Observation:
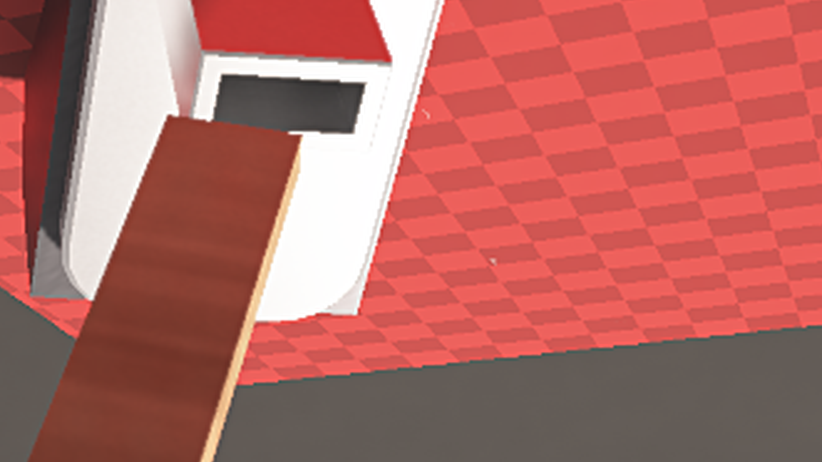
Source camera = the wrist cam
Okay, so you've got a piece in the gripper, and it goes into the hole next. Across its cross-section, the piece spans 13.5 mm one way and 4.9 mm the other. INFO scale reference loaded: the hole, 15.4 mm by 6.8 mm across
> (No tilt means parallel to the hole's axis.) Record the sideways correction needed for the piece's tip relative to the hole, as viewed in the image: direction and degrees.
Left, 20°
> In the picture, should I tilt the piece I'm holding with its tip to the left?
Yes
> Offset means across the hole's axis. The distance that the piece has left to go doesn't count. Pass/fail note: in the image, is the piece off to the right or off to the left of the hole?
Off to the left
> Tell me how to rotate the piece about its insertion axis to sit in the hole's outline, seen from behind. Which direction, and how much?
Clockwise, 8 degrees
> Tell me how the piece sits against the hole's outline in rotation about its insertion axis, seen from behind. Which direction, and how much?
Counterclockwise, 8 degrees
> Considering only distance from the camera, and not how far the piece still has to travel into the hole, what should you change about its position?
Move it farther from the camera
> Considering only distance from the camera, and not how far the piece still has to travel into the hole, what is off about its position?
It is too close to the camera
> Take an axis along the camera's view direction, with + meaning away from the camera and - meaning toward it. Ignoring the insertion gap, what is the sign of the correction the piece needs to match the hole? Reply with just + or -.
+
